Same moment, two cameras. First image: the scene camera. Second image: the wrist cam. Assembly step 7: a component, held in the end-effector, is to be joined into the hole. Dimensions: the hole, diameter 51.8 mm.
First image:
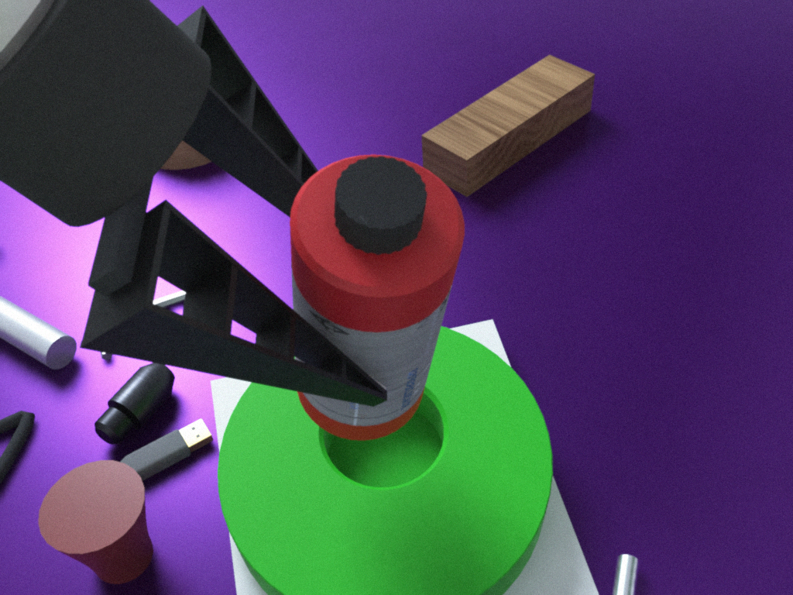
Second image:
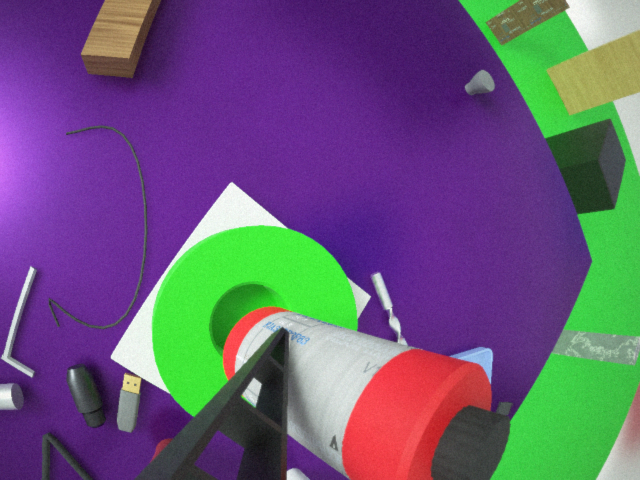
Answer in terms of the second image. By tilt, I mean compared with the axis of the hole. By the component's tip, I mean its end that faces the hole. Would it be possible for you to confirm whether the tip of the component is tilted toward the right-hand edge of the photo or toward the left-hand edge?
It is tilted toward the left-hand edge.
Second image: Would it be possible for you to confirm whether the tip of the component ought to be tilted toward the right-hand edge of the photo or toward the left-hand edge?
It ought to be tilted toward the right-hand edge.
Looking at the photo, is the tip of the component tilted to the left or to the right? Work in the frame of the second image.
To the left.
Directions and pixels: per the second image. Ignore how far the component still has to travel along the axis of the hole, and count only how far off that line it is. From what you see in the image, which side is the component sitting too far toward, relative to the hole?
The left
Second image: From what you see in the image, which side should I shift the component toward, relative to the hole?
The right
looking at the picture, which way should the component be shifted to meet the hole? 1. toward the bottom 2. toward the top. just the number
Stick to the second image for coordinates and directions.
2
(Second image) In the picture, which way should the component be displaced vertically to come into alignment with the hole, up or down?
Up
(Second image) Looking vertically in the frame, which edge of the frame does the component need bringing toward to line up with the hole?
The top edge
